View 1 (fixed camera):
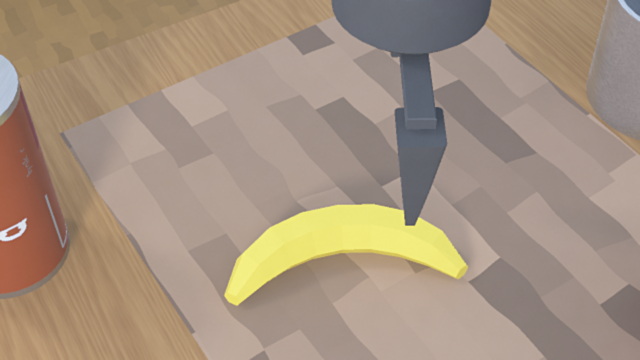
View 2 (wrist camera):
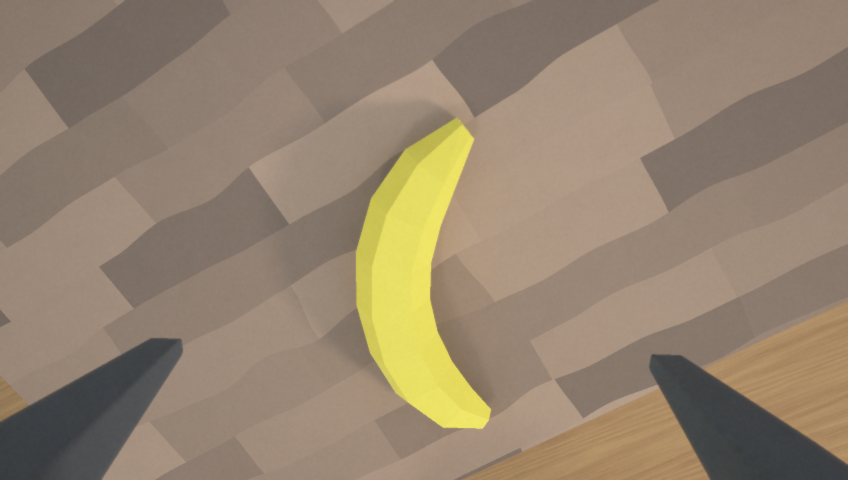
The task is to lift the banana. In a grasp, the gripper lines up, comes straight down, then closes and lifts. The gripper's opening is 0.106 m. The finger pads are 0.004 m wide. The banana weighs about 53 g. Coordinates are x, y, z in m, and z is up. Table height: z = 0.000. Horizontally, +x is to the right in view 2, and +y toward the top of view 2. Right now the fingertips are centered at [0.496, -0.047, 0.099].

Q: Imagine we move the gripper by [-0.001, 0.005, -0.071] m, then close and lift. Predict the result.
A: The fingers miss it, and close on air.

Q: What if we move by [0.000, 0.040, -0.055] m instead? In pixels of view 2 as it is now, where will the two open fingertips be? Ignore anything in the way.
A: [238, 129] and [599, 142]

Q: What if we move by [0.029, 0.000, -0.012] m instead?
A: [318, 320] and [748, 334]

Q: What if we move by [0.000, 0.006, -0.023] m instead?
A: [214, 281] and [621, 295]

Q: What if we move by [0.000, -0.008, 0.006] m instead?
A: [175, 391] and [655, 406]

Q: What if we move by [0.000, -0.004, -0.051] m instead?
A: [250, 273] and [588, 285]

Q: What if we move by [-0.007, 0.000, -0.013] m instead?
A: [173, 319] and [601, 333]

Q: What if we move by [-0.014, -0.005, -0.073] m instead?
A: [229, 251] and [533, 261]
